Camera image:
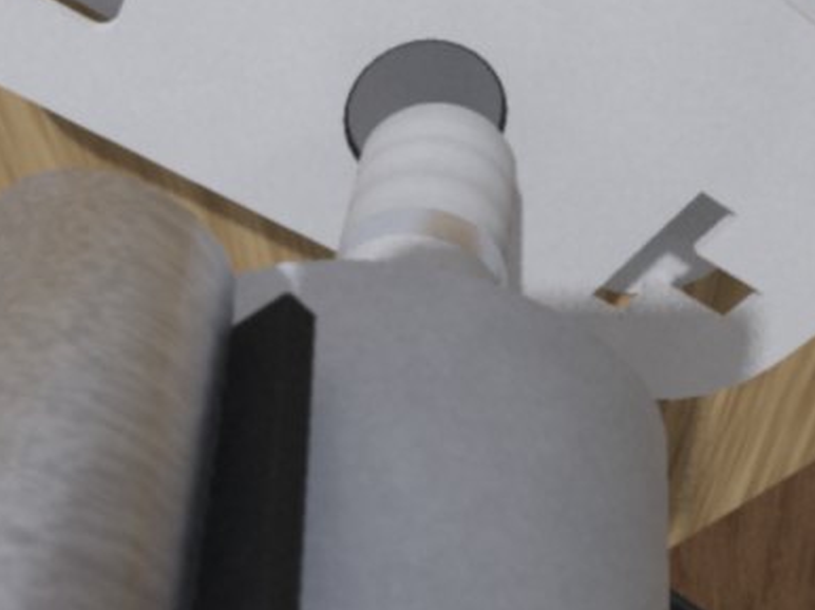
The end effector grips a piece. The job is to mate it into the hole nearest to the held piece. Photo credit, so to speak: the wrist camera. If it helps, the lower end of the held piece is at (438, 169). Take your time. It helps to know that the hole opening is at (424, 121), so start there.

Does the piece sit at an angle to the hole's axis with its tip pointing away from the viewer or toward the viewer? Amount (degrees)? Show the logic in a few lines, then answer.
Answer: Tip at (438, 169)
30 mm back along its center line: (394, 415)
If it were straight, that would be at (456, 392)
The difference has a component of 23.5 px away from the viewer
At about 8.53 px/mm, that's 23.5 / 8.53 = 2.8 mm
Its rear end leans asin(2.8 / 30) = 5° that way, so its tip points toward the viewer
Answer: Toward, 5 degrees
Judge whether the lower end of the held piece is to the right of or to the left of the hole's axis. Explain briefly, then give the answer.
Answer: Tip at (438, 169), hole at (424, 121)
Gap along the axis ≈ 5.7 mm
Pushed straight in, it lands at (435, 136)
Its miss has a component of 9.6 px to the right
Scale that way ≈ 9.95 px/mm
Offset = 9.6 / 9.95 = 1.0 mm
Answer: Right
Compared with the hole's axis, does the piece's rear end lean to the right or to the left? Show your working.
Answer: Tip at (438, 169)
30 mm back along its center line: (394, 415)
If it were straight, that would be at (456, 392)
The difference has a component of 64.8 px to the left
At about 12.64 px/mm, that's 64.8 / 12.64 = 5.1 mm
Its rear end leans asin(5.1 / 30) = 10° that way, so its tip points to the right
Answer: Left
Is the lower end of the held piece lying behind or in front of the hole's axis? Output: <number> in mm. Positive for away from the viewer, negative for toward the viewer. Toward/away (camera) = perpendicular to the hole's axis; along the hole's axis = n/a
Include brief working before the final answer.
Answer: Tip at (438, 169), hole at (424, 121)
Gap along the axis ≈ 5.7 mm
Pushed straight in, it lands at (435, 136)
Its miss has a component of 16.8 px away from the viewer
Scale that way ≈ 9.07 px/mm
Offset = 16.8 / 9.07 = 1.9 mm
Answer: 1.9
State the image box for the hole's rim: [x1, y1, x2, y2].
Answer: [348, 44, 503, 188]
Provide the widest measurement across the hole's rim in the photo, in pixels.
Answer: 157 px
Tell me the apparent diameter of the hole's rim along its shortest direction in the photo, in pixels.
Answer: 143 px
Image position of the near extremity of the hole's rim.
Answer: (418, 44)
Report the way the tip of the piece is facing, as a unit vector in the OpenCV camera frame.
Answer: [0.17, -0.85, 0.50]
